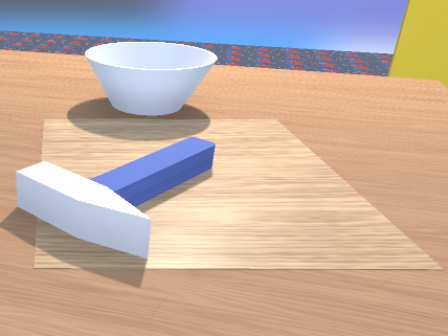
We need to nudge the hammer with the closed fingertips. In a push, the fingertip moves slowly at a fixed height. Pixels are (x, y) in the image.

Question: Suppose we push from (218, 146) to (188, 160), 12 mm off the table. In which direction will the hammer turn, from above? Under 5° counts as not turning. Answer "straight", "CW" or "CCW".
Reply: straight
